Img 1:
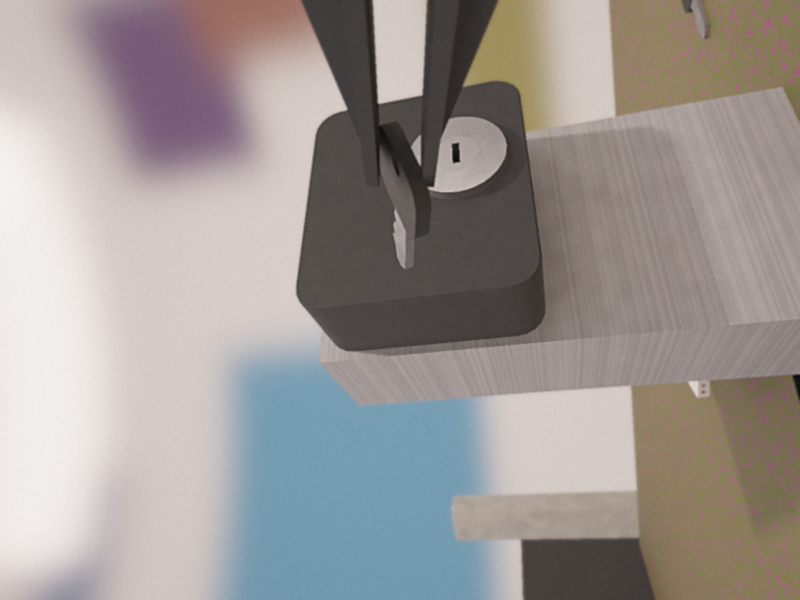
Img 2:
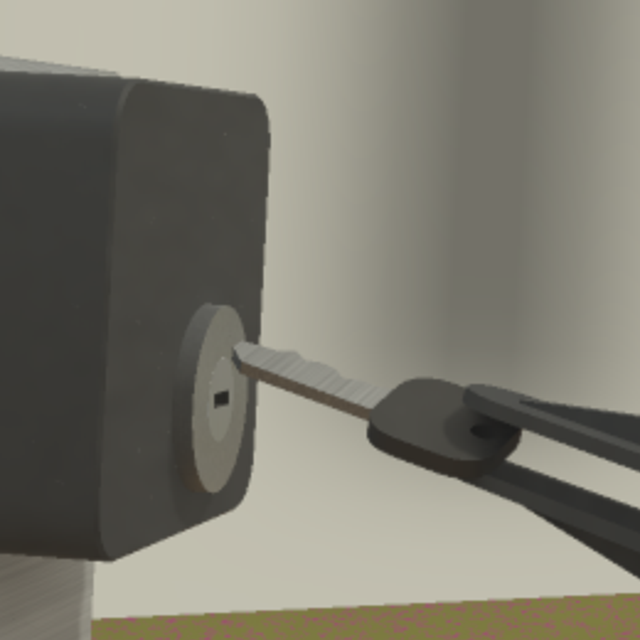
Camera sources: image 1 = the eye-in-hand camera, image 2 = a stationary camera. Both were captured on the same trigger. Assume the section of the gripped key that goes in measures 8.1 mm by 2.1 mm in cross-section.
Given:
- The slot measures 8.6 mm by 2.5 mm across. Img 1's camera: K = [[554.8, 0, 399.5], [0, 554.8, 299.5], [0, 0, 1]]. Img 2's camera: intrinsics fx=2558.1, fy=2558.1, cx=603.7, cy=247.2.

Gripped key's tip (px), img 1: (402, 259)
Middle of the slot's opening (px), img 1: (455, 152)
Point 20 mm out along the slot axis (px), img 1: (444, 103)
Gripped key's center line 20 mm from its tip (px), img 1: (403, 219)
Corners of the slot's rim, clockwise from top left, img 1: (451, 143), (459, 142), (460, 162), (452, 163)
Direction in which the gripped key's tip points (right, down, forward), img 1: [0.00, 0.37, 0.93]
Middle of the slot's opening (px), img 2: (221, 399)
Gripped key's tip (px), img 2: (236, 350)
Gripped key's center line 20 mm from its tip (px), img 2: (357, 394)
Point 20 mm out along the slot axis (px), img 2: (338, 407)
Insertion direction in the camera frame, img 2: [-0.99, -0.06, 0.14]
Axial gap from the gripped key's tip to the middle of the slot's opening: 16 mm
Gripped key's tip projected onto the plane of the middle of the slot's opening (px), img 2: (128, 342)
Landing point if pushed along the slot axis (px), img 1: (417, 291)
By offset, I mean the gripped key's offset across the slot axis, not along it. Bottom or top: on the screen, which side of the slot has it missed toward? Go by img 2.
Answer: top
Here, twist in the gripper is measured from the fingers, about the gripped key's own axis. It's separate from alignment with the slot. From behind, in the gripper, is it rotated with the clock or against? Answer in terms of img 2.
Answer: against
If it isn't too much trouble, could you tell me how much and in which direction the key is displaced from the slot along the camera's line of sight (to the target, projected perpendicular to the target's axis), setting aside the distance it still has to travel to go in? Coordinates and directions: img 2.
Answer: 50 mm toward the camera
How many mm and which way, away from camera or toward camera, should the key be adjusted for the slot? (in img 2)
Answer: 50 mm away from the camera.
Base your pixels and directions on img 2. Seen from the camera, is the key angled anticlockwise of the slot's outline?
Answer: Yes
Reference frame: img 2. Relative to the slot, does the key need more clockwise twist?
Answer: Yes.
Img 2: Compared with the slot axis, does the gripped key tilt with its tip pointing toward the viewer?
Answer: No
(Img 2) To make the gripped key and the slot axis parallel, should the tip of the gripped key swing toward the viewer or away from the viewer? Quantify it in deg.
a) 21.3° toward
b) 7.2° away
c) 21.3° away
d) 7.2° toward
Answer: d
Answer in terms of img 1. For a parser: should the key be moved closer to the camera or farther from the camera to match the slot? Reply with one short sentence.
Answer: It should be moved farther from the camera.
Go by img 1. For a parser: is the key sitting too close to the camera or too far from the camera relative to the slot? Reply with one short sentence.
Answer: It is too close to the camera.
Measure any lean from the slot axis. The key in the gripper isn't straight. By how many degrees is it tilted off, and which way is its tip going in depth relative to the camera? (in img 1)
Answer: 11.6°, tip away from the camera
